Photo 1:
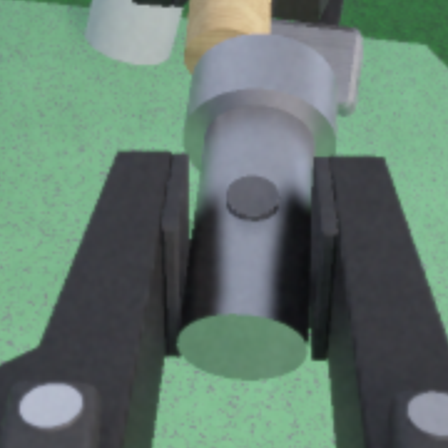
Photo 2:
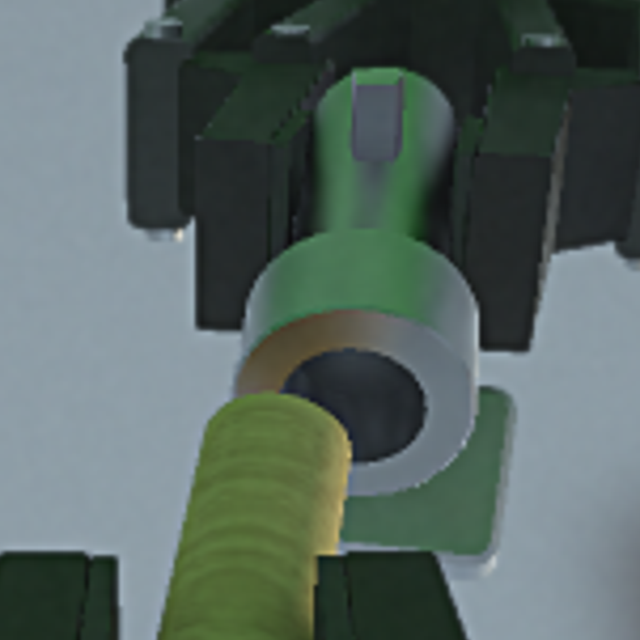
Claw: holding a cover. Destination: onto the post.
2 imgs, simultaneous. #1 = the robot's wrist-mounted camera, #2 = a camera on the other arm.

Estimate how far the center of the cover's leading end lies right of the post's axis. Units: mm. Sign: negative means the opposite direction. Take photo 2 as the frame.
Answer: 5.6
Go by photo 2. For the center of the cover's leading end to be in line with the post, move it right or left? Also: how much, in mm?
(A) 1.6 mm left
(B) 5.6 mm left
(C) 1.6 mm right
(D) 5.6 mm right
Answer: B
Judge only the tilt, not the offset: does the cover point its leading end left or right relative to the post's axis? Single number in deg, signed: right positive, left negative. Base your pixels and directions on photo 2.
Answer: 1
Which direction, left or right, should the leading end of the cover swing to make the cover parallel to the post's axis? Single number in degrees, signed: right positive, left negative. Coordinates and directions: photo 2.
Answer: -1
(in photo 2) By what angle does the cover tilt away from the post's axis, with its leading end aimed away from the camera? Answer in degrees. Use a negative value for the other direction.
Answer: -3
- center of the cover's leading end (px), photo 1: (263,89)
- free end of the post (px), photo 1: (226,60)
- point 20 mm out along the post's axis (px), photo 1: (218,170)
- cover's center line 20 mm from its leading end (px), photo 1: (254,201)
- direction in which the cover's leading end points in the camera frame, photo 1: [0.06, -0.80, 0.60]
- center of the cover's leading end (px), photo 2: (352,408)
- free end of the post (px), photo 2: (276,449)
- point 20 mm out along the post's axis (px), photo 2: (306,289)
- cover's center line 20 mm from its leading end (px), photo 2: (368,264)
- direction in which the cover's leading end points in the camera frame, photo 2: [-0.13, 0.77, -0.63]
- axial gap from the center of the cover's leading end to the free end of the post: 5.8 mm
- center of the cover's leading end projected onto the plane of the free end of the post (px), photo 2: (344,458)
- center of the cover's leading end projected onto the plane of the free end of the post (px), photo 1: (265,59)
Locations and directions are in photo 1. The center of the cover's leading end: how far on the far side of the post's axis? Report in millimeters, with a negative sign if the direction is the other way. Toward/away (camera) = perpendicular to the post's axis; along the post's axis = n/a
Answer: -0.7
